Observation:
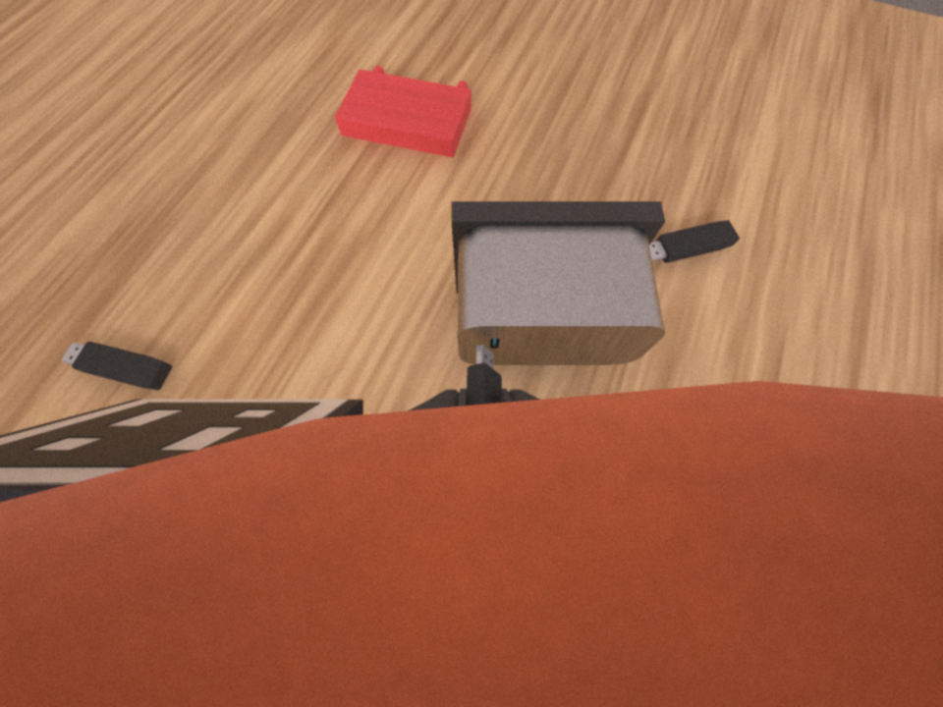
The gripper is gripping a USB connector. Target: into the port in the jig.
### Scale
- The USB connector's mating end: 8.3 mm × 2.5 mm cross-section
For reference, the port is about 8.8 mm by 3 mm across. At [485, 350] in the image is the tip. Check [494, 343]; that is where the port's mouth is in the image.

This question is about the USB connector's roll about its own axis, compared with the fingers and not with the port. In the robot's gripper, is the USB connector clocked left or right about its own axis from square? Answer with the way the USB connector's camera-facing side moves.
Left
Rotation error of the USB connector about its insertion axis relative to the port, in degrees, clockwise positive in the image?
-31
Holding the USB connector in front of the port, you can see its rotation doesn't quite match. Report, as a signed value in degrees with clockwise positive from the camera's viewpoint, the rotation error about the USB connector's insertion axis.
-31 degrees
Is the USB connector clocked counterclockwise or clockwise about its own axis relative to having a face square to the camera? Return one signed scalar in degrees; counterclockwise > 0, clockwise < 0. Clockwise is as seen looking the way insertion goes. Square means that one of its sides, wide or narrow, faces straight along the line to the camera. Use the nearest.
30
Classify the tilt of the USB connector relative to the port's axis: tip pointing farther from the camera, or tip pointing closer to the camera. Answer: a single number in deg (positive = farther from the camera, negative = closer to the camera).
6
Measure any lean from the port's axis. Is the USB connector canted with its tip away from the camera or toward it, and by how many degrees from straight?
Tip away from the camera, 6°
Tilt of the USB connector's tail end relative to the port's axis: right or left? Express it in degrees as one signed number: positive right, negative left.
-1
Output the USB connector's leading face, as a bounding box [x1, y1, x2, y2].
[476, 344, 493, 355]
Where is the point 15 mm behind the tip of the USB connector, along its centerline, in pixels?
[484, 396]
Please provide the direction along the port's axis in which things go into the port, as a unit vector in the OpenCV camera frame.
[0.00, -0.93, 0.37]
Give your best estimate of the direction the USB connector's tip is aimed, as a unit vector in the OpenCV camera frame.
[0.03, -0.89, 0.46]
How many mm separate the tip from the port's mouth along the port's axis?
2.8 mm
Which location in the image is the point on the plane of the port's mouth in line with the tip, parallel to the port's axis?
[485, 341]
